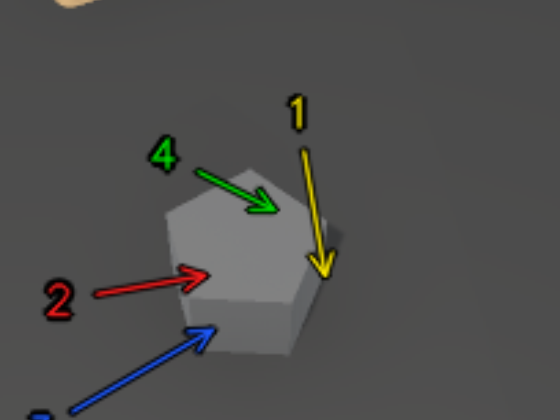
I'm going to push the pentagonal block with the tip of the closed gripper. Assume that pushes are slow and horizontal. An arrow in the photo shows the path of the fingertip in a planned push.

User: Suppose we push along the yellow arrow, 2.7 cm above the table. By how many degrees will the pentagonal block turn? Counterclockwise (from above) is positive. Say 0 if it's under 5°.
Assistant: -25
